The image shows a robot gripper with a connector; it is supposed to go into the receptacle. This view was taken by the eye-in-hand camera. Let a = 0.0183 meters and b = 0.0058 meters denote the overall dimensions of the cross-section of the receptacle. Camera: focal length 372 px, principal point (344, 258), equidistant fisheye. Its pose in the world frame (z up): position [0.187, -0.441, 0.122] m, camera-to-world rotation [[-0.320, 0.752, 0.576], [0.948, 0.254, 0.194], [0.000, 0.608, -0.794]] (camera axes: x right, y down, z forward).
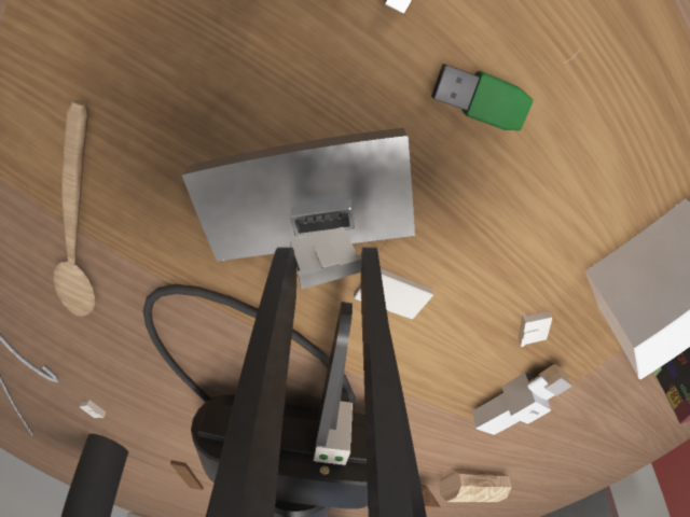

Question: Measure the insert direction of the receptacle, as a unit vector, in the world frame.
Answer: [0.00, 0.00, -1.00]

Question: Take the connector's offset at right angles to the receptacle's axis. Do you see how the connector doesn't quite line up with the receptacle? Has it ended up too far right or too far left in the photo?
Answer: It's ended up too far left.

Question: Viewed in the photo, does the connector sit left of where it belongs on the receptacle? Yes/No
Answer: Yes

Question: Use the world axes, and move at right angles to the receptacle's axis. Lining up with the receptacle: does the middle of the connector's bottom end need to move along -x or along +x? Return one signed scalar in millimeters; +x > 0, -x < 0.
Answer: -1.6

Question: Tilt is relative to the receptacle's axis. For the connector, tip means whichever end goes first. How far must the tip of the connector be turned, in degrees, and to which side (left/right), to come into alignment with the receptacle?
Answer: 20.0 degrees, right

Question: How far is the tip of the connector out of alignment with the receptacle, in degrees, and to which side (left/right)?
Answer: 20.0 degrees, left

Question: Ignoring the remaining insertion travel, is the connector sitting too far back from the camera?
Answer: Yes.

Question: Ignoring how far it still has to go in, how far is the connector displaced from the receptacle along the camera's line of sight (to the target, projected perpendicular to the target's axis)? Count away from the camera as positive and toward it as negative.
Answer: +1.4 mm

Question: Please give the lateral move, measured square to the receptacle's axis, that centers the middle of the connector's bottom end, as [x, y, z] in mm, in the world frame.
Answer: [-1.6, 0.8, 0.0]

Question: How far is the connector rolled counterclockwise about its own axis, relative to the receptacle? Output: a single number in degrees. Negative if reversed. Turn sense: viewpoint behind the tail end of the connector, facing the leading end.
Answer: -5.6

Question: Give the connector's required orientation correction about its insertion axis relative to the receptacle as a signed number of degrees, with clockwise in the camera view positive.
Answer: -5.6°

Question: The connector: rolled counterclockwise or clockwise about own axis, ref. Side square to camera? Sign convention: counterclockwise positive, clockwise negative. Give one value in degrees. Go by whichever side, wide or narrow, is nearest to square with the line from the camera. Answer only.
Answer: -11.2

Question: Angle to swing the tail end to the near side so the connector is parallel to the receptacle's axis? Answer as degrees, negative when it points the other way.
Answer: 7.7

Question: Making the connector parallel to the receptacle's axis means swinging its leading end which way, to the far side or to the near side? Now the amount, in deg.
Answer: Far side, 7.7°

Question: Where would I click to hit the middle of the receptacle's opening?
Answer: (322, 223)

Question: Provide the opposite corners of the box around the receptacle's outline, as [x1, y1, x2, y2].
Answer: [294, 212, 350, 233]

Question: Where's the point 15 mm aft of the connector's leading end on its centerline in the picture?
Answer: (331, 272)

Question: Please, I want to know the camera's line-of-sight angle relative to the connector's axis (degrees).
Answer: 45.9°

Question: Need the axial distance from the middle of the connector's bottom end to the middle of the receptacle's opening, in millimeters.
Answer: 7.6 mm

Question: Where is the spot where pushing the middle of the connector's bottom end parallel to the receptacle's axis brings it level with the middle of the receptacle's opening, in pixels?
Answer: (318, 226)

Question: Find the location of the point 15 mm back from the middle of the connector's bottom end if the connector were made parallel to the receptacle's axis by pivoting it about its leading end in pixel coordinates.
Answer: (314, 268)
